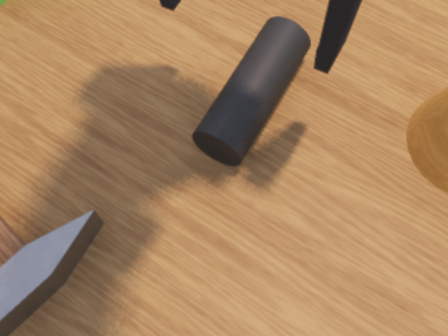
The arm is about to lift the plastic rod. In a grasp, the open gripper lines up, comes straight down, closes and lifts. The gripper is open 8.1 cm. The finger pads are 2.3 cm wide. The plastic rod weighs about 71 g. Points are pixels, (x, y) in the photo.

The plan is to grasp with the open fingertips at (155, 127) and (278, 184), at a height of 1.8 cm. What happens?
It's held firmly, and lifts cleanly.
